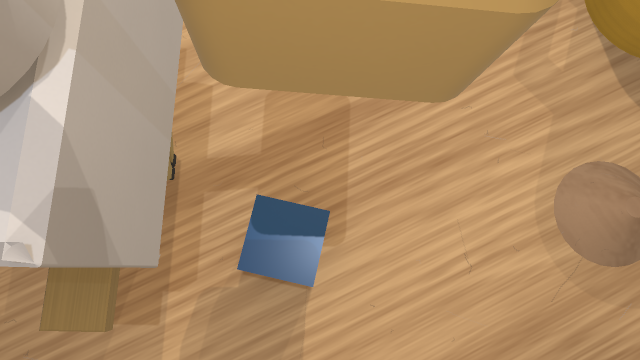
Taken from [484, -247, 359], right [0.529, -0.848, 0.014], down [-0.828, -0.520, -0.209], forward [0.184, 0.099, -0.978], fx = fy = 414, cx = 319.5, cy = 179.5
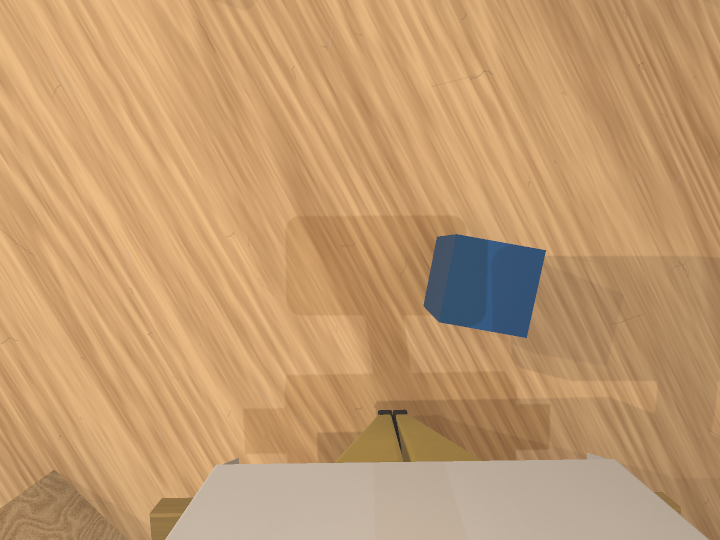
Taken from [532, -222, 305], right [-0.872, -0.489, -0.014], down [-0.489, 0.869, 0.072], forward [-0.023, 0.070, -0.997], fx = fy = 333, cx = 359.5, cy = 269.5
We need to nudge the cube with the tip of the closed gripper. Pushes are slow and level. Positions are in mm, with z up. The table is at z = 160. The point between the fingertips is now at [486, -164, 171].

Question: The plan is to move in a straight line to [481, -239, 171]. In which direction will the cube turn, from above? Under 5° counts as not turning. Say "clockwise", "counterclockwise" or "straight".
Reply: counterclockwise
